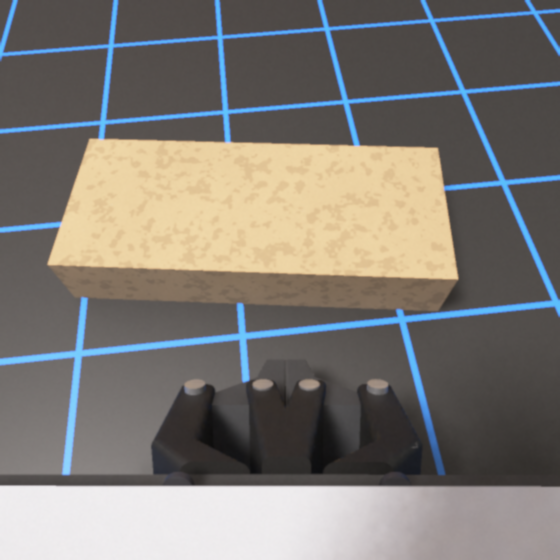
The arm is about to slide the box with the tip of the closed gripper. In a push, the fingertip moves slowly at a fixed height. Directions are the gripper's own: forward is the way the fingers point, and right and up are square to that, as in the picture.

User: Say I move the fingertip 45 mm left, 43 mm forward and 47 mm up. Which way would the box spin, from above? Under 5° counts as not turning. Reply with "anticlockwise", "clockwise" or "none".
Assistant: clockwise

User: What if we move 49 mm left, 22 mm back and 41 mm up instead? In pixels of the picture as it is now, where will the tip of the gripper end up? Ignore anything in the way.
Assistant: (47, 262)

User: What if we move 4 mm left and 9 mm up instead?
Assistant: (270, 363)
